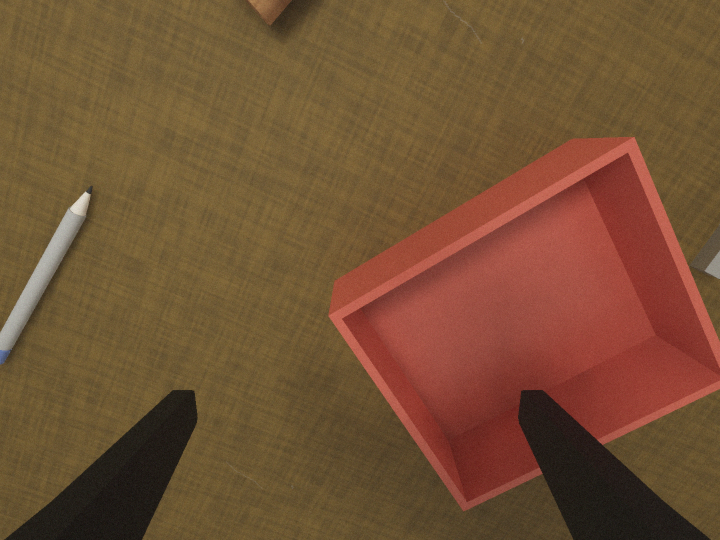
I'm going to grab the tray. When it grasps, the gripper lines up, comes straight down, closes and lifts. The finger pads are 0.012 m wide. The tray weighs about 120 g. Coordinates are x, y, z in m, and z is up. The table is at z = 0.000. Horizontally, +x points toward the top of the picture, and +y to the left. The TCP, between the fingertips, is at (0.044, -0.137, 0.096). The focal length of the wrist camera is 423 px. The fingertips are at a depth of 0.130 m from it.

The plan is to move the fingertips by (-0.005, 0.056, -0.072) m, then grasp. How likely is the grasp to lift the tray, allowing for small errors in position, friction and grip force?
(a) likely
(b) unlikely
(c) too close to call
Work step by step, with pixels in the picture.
Open fingertips: (134, 324) and (344, 324)
Their height above the table: 0.024 m
Way in: a finger hits the tray at (353, 352).
Answer: b
